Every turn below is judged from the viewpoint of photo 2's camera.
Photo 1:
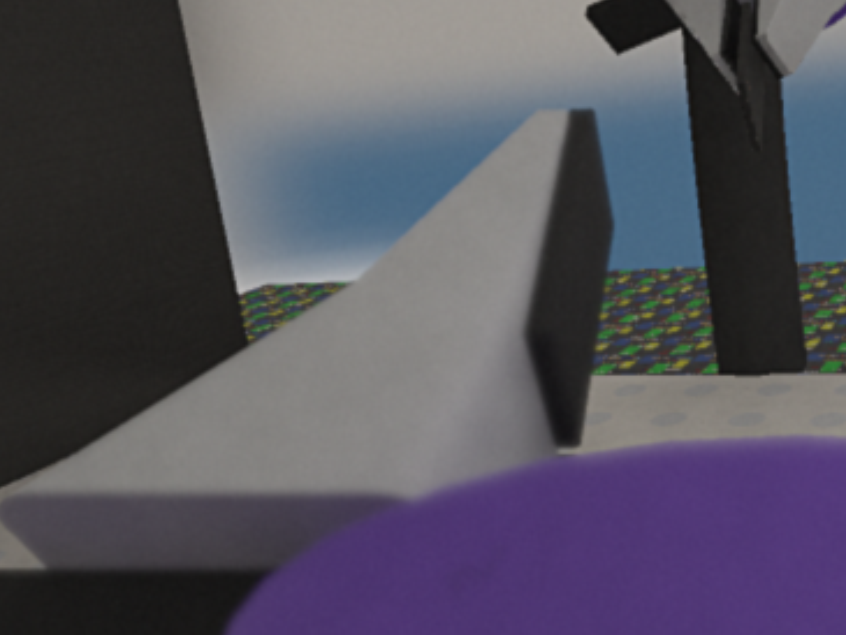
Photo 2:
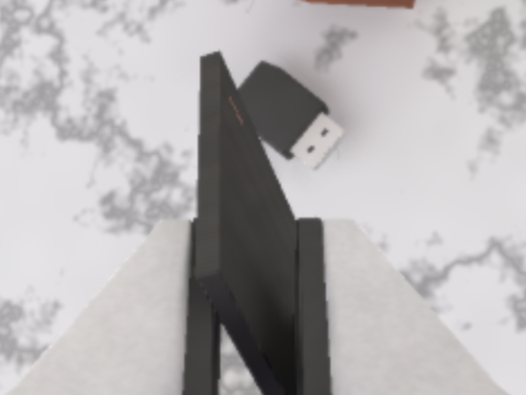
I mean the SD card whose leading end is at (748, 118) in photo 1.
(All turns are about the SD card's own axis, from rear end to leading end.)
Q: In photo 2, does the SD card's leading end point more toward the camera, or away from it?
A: Away

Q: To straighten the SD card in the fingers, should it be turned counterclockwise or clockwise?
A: Clockwise
